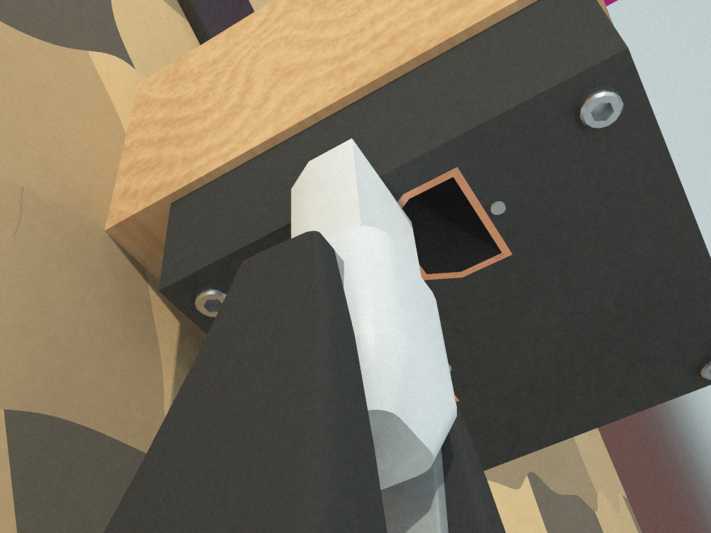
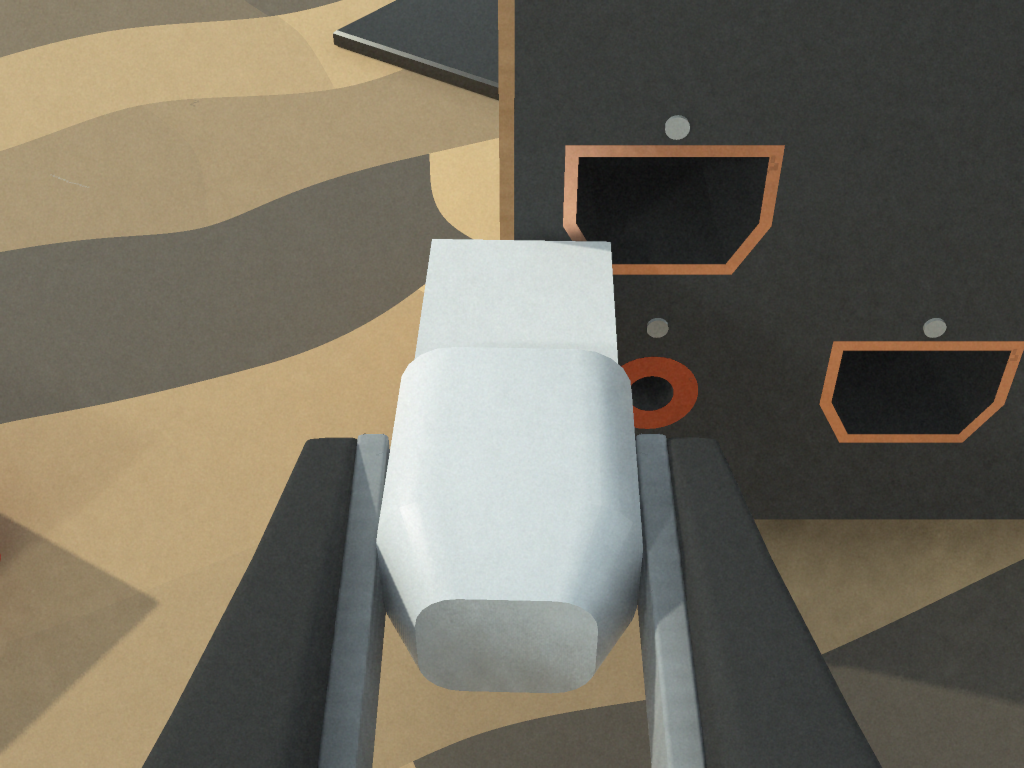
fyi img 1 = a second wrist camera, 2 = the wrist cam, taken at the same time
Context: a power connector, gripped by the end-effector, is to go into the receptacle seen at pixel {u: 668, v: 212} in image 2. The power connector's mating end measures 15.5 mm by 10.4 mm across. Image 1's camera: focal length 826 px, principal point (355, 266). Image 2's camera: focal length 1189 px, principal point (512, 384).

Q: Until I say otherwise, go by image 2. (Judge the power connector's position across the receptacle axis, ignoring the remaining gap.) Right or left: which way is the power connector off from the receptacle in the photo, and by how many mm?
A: Left, 13.5 mm
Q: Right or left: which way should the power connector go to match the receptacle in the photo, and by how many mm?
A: Right, 13.5 mm
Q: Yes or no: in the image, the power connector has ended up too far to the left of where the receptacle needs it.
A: Yes
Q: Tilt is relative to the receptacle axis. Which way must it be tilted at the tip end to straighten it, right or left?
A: left
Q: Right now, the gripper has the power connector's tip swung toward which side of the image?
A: Right
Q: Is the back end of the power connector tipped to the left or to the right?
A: left
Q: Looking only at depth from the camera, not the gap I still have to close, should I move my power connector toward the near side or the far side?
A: Toward the near side.
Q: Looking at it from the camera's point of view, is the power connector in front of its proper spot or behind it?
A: behind
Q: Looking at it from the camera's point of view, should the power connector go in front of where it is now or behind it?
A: front
